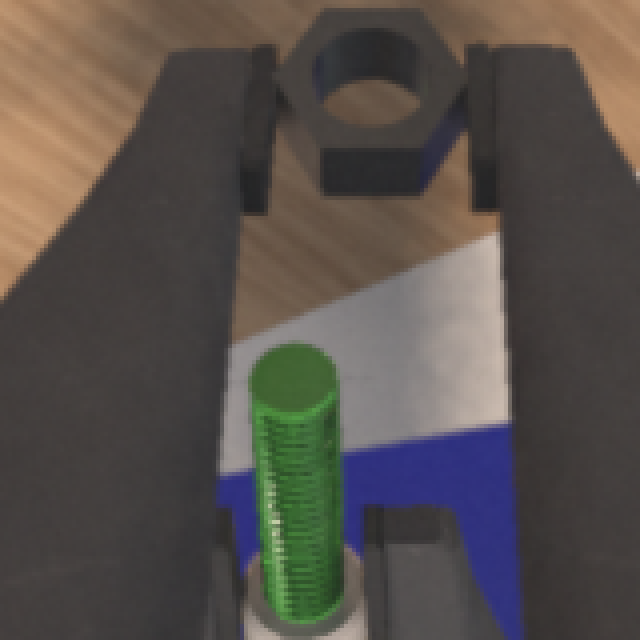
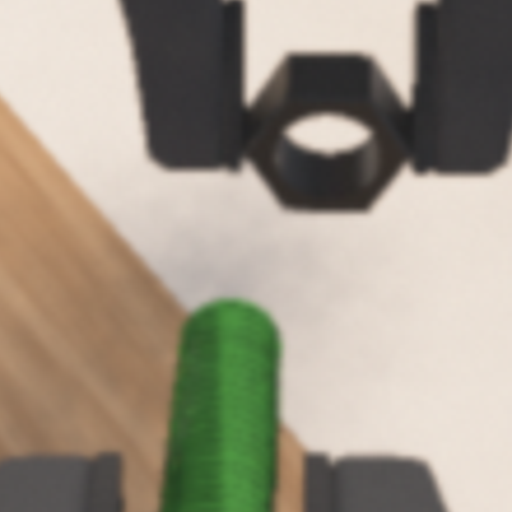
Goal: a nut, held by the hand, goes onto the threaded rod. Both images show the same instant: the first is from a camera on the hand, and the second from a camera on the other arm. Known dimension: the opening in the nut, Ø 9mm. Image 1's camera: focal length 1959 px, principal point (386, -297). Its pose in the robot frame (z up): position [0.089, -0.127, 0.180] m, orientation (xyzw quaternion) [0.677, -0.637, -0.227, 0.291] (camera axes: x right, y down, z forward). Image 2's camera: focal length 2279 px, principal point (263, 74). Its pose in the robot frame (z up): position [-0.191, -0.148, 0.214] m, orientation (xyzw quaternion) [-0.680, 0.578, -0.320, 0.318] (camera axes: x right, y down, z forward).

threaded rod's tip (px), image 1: (293, 377)
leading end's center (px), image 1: (371, 128)
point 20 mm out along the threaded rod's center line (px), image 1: (284, 211)
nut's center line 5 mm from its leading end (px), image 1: (371, 90)
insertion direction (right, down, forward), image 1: [0.01, 0.84, 0.54]
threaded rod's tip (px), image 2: (230, 340)
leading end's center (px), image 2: (327, 158)
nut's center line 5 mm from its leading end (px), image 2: (328, 123)
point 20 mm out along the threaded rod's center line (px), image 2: (240, 210)
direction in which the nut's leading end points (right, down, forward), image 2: [-0.04, 0.59, -0.80]
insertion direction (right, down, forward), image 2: [-0.03, 0.43, -0.90]
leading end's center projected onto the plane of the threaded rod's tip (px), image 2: (326, 341)
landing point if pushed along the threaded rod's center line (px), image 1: (376, 378)
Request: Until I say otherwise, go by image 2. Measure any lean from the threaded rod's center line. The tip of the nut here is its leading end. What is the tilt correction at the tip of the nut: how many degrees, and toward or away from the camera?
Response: 11° toward the camera
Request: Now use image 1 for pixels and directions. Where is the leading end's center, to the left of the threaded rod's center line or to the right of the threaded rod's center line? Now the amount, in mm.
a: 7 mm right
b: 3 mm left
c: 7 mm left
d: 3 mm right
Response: a
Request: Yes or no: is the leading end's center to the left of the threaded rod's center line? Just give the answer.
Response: no
